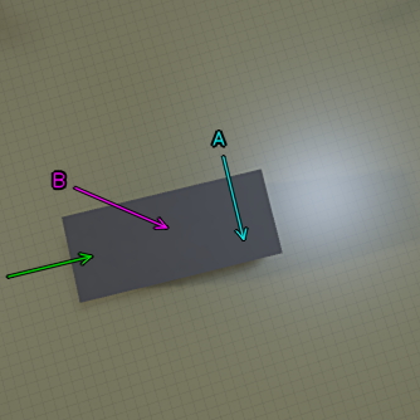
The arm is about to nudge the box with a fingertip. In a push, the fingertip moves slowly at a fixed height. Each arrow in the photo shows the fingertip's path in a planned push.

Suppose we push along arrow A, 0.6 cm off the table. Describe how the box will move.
It slides, and turns clockwise by about 30° (seen from above).
